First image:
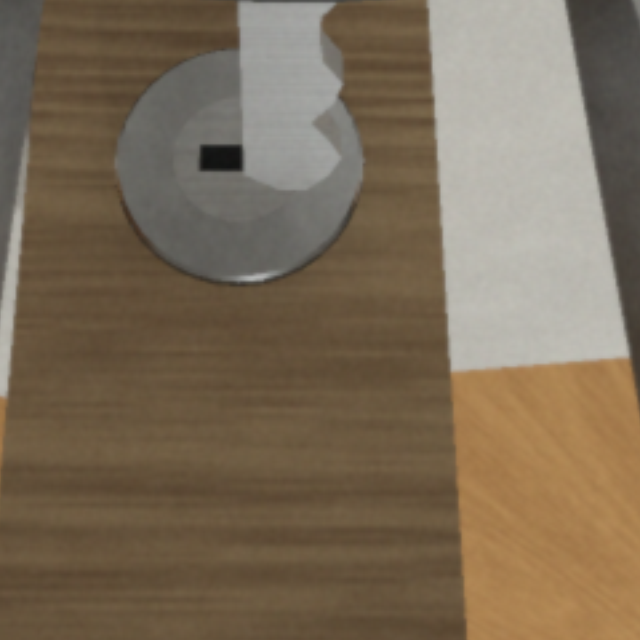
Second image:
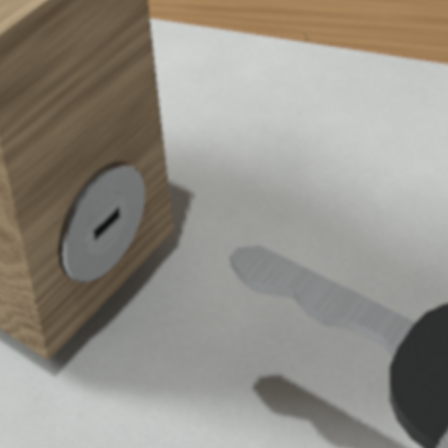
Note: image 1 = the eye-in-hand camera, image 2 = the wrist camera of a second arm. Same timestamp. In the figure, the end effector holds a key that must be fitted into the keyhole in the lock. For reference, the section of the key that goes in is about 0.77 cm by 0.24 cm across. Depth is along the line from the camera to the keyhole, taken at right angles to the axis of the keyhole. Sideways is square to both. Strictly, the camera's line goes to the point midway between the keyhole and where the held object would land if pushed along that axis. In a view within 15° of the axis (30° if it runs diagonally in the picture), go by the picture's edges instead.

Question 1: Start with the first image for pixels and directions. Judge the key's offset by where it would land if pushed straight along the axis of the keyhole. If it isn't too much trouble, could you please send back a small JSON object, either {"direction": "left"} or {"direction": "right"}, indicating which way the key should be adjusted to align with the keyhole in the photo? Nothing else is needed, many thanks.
{"direction": "left"}

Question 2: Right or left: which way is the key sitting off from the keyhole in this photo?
right

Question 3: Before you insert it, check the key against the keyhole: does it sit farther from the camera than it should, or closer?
Closer

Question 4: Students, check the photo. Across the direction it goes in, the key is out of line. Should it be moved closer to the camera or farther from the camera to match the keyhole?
Farther
